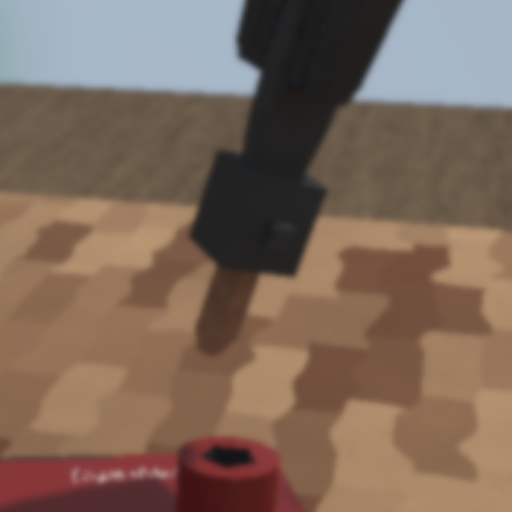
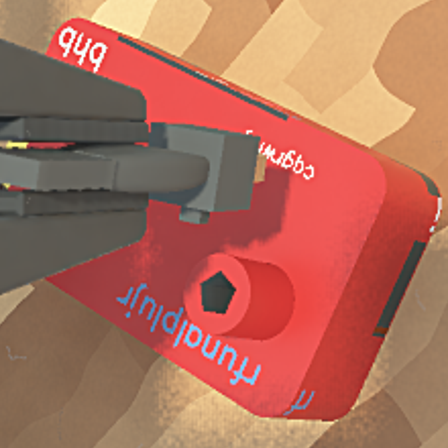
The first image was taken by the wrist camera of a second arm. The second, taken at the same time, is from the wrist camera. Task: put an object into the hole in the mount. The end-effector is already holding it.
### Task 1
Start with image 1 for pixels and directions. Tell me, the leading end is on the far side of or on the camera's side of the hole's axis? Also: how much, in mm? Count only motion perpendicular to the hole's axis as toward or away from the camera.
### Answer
Far side, 16 mm

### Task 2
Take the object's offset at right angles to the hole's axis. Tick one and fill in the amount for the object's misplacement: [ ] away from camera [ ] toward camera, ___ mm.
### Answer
Away from camera, 16 mm
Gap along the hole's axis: 5 mm

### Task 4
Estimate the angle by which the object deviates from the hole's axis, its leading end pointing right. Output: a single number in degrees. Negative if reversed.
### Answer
-15

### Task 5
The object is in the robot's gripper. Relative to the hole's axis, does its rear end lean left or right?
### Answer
Right
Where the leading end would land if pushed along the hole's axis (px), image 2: (278, 172)
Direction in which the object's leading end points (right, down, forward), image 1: [-0.22, 0.88, 0.42]

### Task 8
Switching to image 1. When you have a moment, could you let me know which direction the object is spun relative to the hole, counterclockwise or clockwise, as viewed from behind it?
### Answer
Counterclockwise
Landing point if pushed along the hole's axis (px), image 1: (205, 391)
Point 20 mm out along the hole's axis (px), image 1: (240, 257)
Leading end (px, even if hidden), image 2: (257, 165)
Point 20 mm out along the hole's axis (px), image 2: (112, 275)
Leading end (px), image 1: (207, 351)
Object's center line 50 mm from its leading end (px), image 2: (35, 168)
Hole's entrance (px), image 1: (228, 456)
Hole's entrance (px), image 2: (216, 293)

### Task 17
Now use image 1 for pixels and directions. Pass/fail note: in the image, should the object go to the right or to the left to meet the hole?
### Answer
To the right

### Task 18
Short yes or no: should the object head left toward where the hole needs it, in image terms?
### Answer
No

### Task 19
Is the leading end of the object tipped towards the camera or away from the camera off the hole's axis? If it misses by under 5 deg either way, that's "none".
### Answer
none
